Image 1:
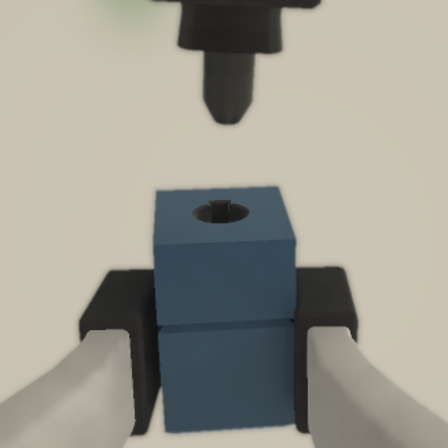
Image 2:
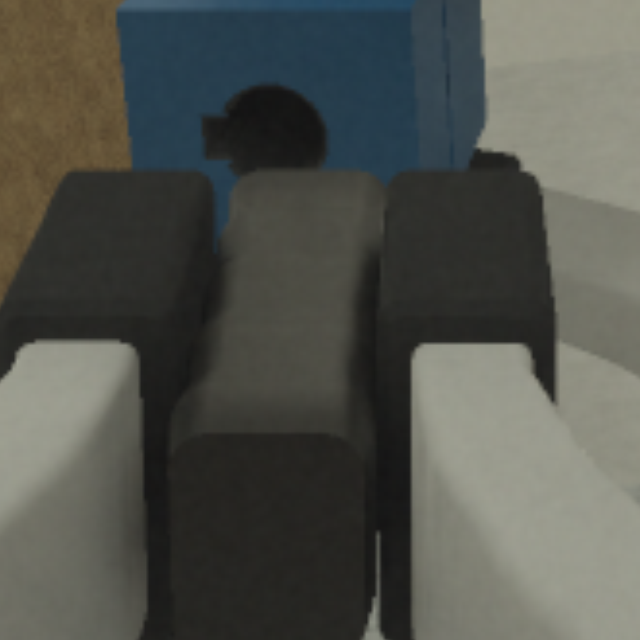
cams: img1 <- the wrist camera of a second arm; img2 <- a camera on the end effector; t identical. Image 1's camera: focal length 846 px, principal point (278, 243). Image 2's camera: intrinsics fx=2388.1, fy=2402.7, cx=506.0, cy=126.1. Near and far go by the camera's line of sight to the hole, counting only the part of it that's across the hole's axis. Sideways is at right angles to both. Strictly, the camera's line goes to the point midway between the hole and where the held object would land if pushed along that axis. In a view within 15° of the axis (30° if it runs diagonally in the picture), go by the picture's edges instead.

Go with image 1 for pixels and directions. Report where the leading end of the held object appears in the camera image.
(226, 119)

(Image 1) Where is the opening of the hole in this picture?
(221, 212)

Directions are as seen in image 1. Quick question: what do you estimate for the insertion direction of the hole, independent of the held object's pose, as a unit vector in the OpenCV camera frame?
[0.00, 0.92, 0.40]

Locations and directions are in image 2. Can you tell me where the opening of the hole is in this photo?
(272, 138)

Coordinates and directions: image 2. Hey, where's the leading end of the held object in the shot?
(320, 211)

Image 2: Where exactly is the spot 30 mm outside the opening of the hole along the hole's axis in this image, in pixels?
(112, 383)

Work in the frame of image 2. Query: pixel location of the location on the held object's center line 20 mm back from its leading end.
(295, 370)

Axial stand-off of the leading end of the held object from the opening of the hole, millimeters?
12 mm

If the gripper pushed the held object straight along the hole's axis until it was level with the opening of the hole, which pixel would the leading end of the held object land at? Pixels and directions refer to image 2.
(366, 127)

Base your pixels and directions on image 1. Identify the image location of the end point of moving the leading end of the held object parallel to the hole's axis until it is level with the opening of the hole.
(229, 231)

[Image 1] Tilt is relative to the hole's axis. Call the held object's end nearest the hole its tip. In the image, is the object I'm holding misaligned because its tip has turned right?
No

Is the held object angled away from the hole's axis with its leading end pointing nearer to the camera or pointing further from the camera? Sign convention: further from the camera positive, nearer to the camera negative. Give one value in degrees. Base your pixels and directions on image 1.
9

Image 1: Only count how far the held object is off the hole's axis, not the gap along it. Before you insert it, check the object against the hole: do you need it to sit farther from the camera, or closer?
Farther

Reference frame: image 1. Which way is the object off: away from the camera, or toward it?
toward

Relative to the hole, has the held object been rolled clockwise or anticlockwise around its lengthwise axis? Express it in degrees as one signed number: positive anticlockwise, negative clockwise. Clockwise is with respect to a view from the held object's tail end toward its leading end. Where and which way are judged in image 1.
-3

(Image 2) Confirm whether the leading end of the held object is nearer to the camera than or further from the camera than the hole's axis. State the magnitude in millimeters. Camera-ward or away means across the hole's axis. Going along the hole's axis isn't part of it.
3 mm nearer

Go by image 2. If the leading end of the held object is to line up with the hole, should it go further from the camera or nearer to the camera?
Further
